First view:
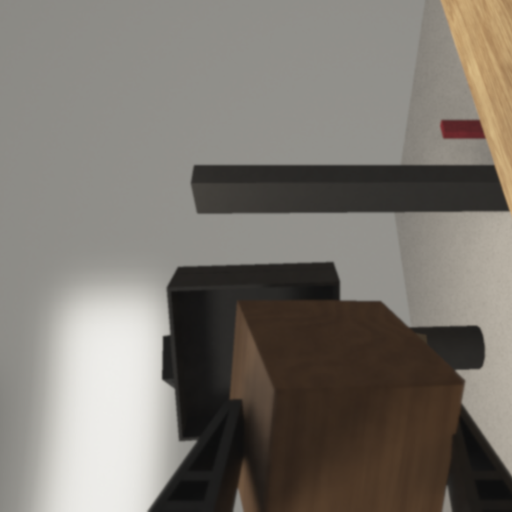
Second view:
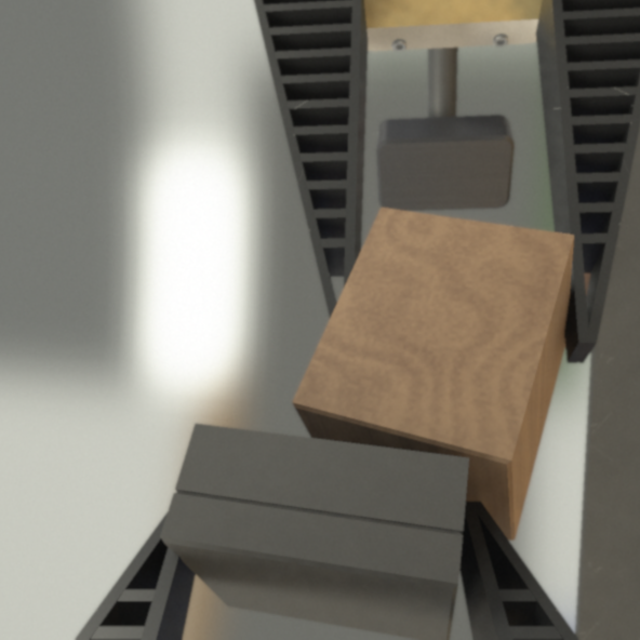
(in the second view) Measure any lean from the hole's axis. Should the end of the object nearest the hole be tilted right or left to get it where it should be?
right
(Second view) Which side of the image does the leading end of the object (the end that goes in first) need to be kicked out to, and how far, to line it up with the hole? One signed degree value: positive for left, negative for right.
-11°
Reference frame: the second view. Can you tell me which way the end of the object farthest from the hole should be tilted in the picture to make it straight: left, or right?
Left
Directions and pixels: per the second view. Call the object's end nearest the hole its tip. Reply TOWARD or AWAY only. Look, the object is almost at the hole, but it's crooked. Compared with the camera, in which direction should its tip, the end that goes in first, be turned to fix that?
TOWARD
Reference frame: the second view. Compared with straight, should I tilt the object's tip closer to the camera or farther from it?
Closer to the camera.
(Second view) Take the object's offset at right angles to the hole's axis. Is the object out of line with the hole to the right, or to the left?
right
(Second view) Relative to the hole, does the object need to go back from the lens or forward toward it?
Back from the lens, 2 mm.
